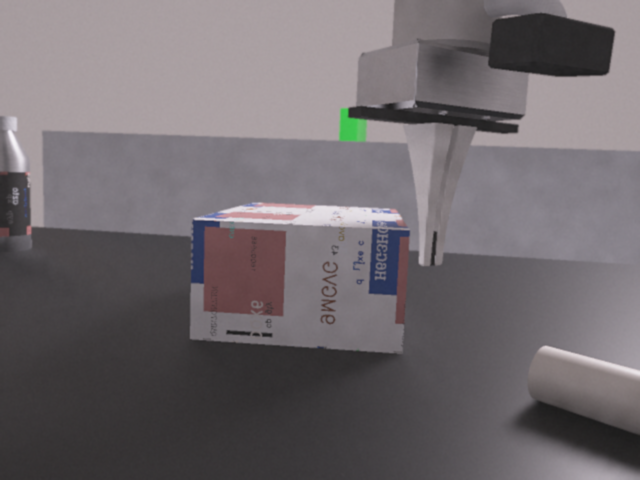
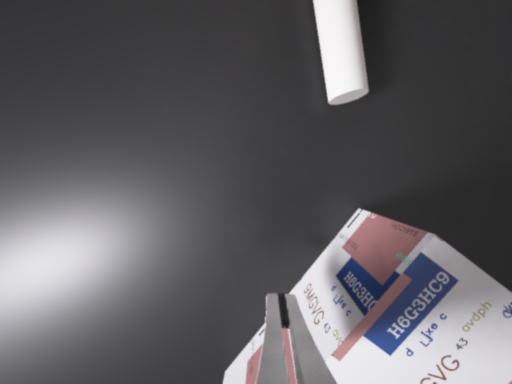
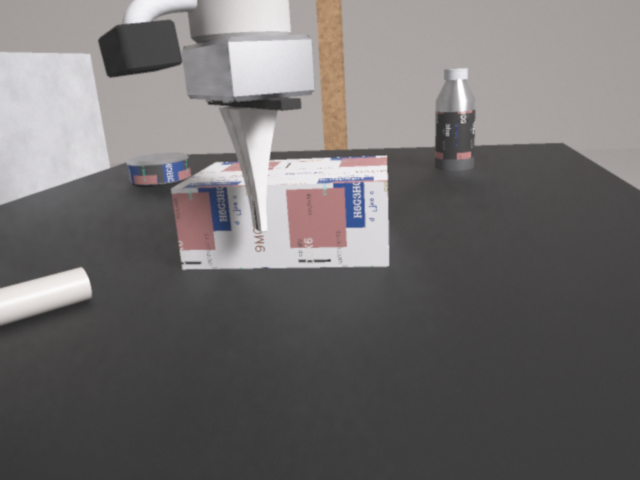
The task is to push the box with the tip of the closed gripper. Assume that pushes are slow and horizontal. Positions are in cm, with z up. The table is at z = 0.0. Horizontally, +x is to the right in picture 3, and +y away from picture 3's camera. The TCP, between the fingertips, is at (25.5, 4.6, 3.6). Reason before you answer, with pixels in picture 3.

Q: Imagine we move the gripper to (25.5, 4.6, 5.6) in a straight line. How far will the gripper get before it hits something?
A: Path of the gripper's tip: (260, 230) to (257, 202)
Height above the table: 3.6 cm to 5.6 cm
Nothing is in the way.
Answer: All the way
